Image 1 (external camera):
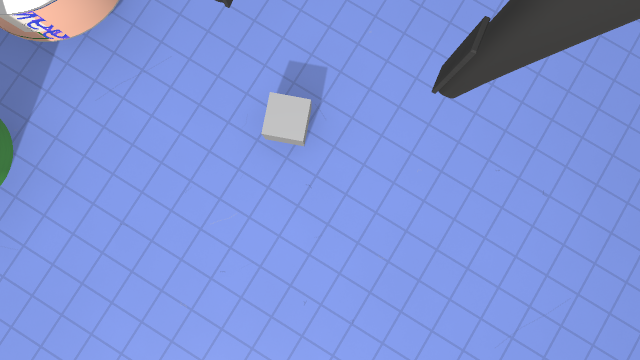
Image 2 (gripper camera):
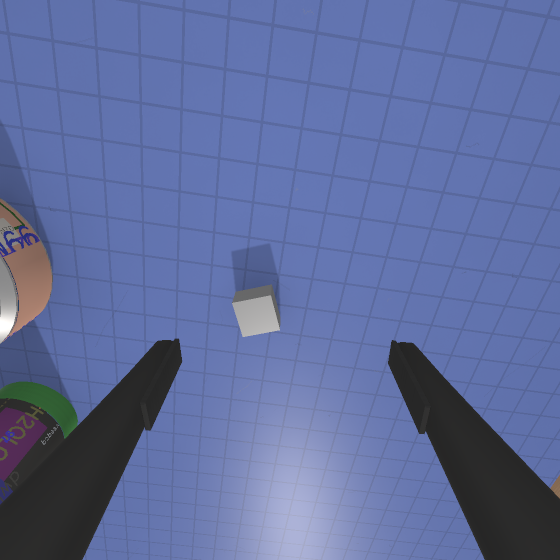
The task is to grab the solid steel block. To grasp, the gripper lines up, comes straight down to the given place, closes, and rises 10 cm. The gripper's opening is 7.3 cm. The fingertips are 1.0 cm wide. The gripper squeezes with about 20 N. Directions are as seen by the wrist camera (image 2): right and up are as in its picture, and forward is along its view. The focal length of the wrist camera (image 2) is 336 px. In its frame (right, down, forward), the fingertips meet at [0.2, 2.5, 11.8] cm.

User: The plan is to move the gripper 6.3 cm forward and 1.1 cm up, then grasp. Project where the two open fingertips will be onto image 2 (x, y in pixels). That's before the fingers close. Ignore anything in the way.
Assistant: [214, 305] and [350, 306]

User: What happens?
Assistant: It's held firmly, and lifts cleanly.

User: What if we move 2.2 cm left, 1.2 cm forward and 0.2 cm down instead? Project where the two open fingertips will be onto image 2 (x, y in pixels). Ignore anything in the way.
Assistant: [133, 348] and [322, 350]
